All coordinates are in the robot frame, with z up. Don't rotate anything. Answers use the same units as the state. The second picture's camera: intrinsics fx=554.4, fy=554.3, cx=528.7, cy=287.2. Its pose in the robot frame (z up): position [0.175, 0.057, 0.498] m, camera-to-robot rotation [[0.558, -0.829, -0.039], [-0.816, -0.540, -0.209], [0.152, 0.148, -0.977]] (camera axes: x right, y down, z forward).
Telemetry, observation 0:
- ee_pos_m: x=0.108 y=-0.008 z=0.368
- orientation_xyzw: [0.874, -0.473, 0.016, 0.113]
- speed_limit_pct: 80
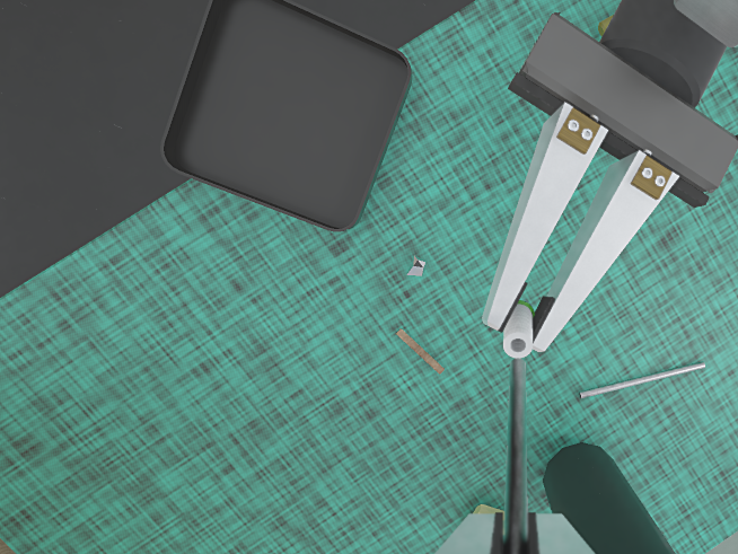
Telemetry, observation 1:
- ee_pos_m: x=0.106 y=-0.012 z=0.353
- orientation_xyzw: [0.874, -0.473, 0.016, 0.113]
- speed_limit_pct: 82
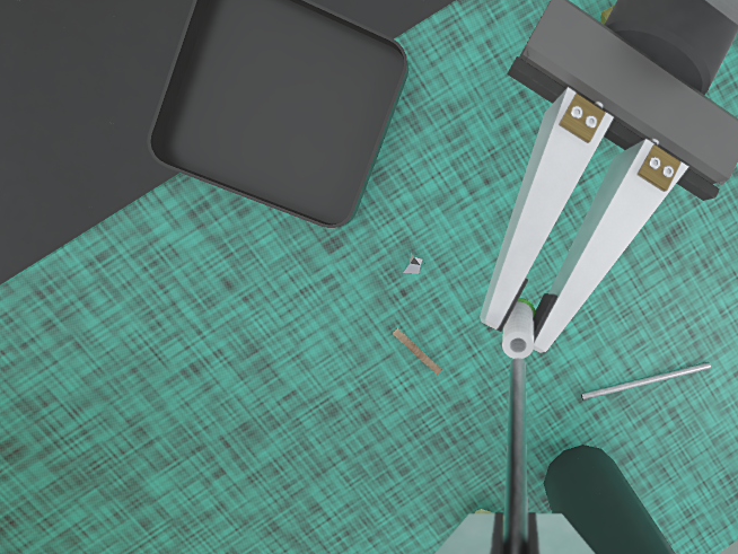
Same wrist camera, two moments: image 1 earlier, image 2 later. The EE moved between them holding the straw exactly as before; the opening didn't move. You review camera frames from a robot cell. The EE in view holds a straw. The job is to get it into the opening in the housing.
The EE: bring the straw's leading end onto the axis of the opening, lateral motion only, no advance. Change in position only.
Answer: x=0.003 y=0.002 z=0.001
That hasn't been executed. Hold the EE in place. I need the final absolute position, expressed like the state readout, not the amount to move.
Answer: x=0.106 y=-0.012 z=0.353
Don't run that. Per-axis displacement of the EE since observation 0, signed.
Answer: x=-0.002 y=-0.004 z=-0.015
